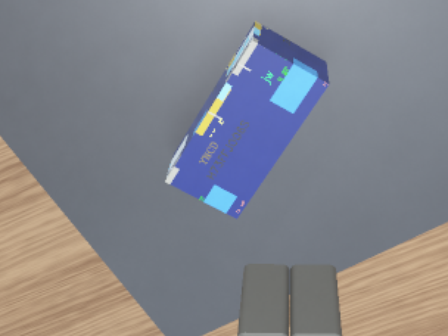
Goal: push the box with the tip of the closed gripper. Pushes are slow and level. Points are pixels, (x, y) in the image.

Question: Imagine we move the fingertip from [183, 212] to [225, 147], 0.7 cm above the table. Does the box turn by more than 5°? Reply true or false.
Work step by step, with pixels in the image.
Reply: In the image, it goes mostly up.
The center of mass is at [246, 121]. Projected to the push's height, it's at [246, 115].
The push's line passes through the center of mass.
Pushing up, through the center of mass, slides it with almost no turn.
Answer: false
